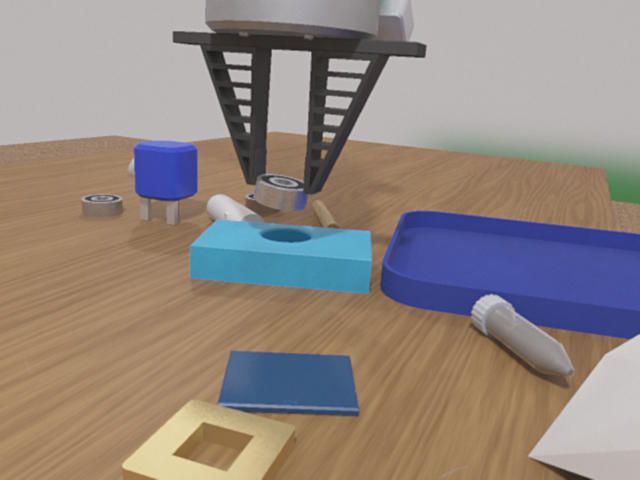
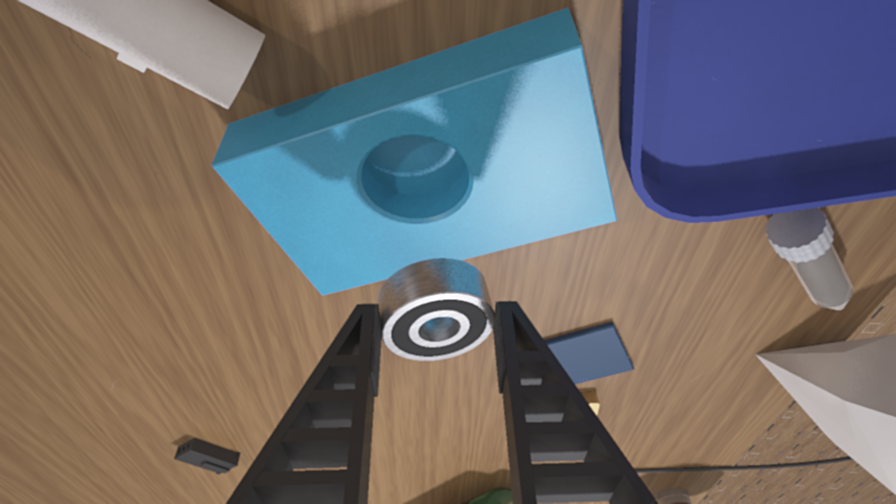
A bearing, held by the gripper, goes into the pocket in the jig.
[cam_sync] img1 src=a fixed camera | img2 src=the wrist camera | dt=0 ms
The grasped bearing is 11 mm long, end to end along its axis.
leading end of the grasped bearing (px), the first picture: [280, 201]
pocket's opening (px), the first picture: [286, 235]
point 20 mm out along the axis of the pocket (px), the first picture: [288, 200]
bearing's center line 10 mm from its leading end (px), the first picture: [283, 183]
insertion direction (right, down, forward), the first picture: [-0.06, 0.96, 0.28]
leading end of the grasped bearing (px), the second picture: [432, 295]
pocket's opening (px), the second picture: [415, 182]
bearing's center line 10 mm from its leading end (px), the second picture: [439, 327]
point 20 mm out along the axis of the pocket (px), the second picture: [413, 237]
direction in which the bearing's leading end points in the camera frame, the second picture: [-0.18, -0.72, 0.67]
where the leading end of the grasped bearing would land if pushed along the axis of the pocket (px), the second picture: [432, 230]
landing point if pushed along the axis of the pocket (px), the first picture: [278, 243]
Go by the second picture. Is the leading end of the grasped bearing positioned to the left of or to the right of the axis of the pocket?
right
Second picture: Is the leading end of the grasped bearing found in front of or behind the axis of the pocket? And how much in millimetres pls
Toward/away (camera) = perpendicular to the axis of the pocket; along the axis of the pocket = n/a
behind, 17.7 mm
